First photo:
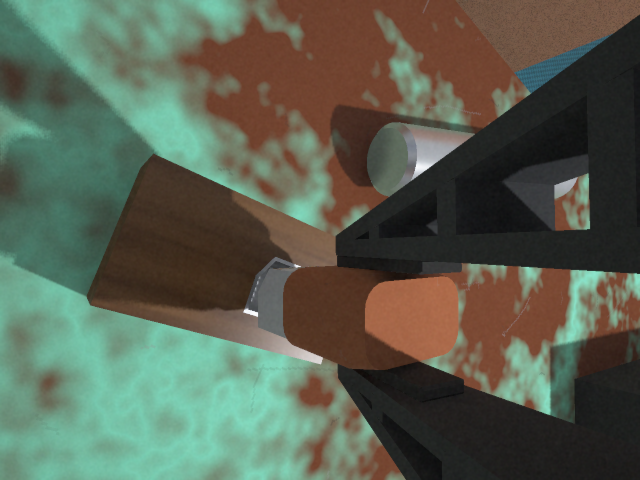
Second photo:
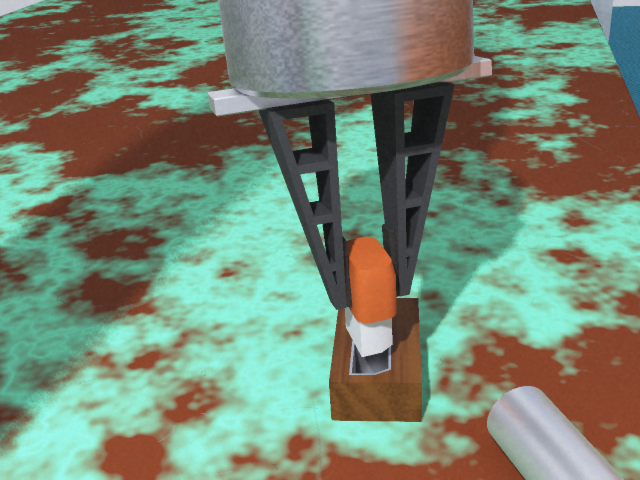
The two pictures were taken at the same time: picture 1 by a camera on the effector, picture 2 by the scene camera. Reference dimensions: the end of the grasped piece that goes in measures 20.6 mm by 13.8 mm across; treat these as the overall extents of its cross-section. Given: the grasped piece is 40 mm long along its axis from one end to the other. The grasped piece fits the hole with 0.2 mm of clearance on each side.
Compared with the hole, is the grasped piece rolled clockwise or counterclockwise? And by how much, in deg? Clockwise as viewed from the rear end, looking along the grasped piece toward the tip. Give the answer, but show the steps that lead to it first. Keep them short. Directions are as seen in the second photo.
Across its tip, its midline runs from (353, 342) to (386, 334)
Matched to the hole, that would run from (352, 338) to (387, 338)
So it's rolled about 21° counterclockwise
Final answer: Counterclockwise, 21 degrees
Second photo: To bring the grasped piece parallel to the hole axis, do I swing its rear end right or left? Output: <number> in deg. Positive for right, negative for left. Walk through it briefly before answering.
Tip at (370, 338)
30 mm back along its center line: (367, 276)
If it were straight, that would be at (367, 274)
The difference has a component of 0.4 px left
At about 2.61 px/mm, that's 0.4 / 2.61 = 0.2 mm
Its rear end leans asin(0.2 / 30) = 0° that way
Final answer: 0
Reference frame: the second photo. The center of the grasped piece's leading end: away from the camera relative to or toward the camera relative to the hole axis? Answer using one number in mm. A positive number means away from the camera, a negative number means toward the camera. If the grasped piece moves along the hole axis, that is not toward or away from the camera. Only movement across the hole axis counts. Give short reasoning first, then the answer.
The second photo: tip at (370, 338), hole at (370, 357)
The first photo: tip at (294, 294), hole at (290, 294)
Let g be the gap along the axis, d the offset away from the second photo's camera, and s the offset to the right in the second photo
s ≈ -0.1 mm
In the second photo it looks 7.5 mm out along the axis: 0.8 g + 0.59 d = 7.5
In the first photo it looks 0.9 mm out along the axis: 0.48 g - 0.88 d + 0.06 s = 0.9
Solving: g = 7.2 mm, d = 2.9 mm
Final answer: +2.9
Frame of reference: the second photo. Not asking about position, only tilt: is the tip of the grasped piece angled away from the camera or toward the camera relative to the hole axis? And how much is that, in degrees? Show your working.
Tip at (370, 338)
30 mm back along its center line: (367, 276)
If it were straight, that would be at (367, 274)
The difference has a component of 1.9 px toward the camera
At about 1.32 px/mm, that's 1.9 / 1.32 = 1.4 mm
Its rear end leans asin(1.4 / 30) = 3° that way, so its tip points away from the camera
Final answer: Away, 3 degrees
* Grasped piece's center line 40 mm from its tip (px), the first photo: (413, 319)
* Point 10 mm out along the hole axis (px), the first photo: (309, 298)
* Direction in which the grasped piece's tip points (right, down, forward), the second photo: [0.07, 0.86, 0.50]
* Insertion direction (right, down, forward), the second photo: [0.06, 0.88, 0.46]
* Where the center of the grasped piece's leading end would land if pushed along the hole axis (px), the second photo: (370, 353)
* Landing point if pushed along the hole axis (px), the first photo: (281, 292)
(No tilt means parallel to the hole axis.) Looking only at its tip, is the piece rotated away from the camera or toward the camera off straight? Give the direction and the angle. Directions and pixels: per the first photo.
Toward the camera, 3°
